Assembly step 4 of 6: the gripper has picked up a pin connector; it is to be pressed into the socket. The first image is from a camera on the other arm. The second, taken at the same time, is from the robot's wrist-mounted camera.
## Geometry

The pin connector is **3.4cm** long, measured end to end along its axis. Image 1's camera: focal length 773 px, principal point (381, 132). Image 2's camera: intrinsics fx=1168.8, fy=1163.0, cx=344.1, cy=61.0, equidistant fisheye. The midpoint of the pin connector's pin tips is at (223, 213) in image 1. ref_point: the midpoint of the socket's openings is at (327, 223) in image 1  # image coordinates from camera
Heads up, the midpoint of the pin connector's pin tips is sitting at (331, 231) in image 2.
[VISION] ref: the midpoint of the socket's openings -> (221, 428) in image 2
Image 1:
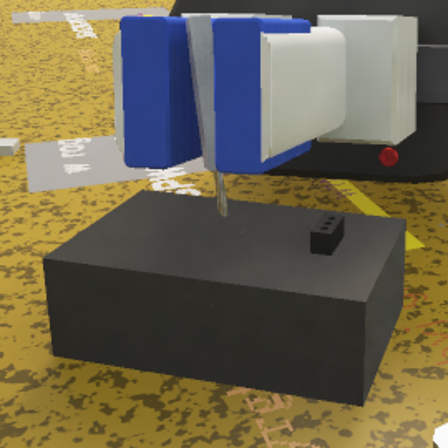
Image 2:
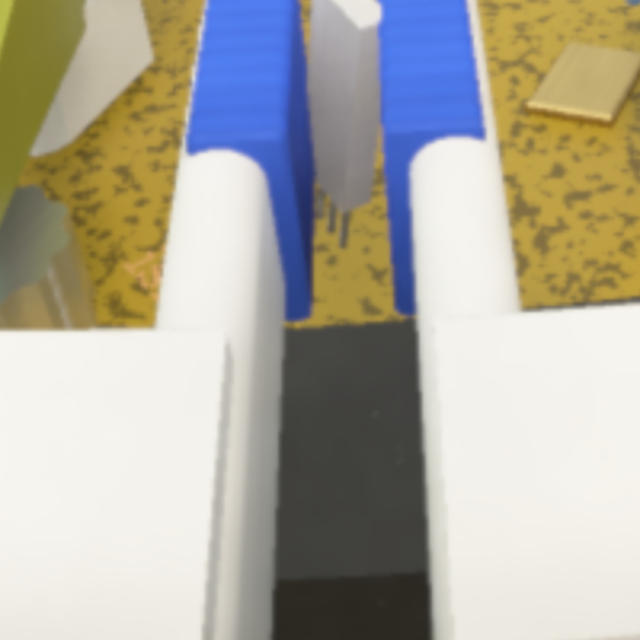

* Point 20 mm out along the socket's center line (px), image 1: (328, 126)
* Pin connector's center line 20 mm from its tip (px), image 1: (207, 98)
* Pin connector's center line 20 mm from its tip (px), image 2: (342, 102)
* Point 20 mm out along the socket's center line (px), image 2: (182, 288)
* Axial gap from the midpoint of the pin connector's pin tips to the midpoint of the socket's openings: 9.1 mm
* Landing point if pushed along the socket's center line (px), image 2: (340, 290)
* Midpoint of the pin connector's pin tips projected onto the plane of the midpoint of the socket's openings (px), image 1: (225, 262)
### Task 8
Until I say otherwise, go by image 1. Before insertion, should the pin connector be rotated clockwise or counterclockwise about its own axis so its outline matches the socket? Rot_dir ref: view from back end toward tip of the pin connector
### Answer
Clockwise
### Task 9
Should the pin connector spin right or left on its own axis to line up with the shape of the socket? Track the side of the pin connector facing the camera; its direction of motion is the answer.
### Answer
Left
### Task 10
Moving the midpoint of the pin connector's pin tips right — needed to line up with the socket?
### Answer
Yes
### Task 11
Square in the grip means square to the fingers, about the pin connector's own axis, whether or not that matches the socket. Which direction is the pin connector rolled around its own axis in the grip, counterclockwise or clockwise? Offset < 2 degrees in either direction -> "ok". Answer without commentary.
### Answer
Counterclockwise
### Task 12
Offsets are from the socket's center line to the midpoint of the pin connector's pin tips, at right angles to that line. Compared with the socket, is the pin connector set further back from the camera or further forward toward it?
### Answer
Further forward
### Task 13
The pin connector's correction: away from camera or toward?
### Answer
Away from the camera.
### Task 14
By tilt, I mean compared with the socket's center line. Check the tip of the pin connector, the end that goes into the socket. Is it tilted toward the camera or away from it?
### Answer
Toward the camera
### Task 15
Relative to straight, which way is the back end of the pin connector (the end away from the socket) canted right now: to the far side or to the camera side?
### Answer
Far side
